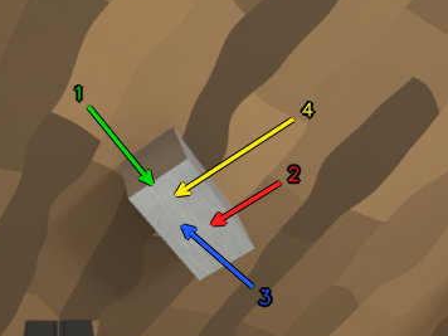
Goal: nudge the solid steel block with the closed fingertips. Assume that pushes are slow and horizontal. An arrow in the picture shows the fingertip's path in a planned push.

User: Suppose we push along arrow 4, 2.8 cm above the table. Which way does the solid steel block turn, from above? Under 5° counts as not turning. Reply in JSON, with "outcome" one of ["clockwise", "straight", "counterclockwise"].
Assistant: {"outcome": "counterclockwise"}
